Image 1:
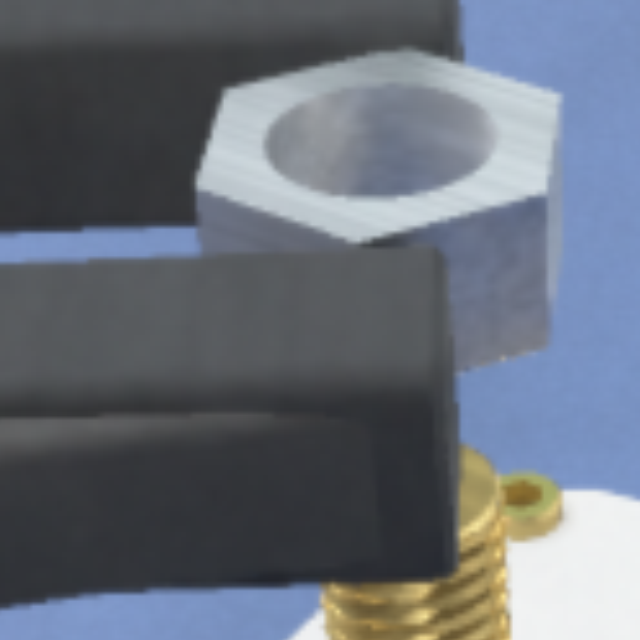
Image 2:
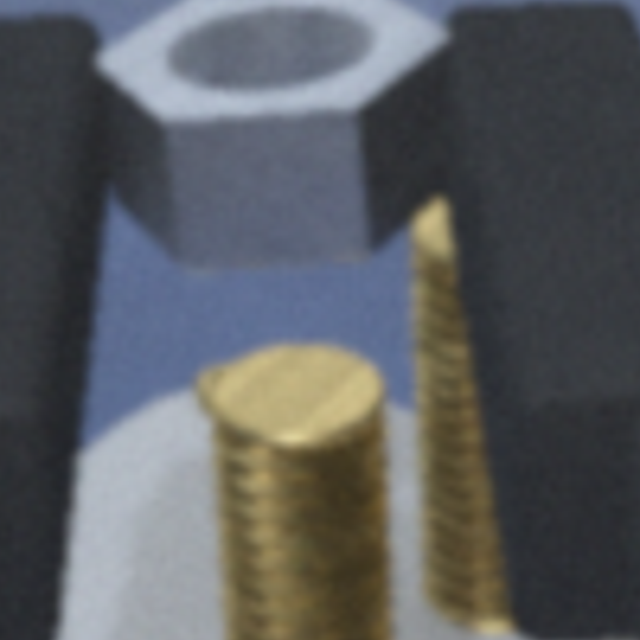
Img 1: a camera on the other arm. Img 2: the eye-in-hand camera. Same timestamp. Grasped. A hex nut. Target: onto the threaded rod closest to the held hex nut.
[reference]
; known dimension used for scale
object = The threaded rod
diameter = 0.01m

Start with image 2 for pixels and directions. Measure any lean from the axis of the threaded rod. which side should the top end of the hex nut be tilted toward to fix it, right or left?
right
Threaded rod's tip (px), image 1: [406, 488]
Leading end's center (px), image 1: [390, 296]
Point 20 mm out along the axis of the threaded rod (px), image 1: [379, 150]
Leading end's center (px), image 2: [287, 195]
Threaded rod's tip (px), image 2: [297, 389]
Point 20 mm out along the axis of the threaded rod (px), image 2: [280, 52]
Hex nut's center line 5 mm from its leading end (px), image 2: [277, 109]
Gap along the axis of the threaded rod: 11.8 mm
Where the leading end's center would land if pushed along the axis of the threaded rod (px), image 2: [297, 389]
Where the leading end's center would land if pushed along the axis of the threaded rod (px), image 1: [406, 488]
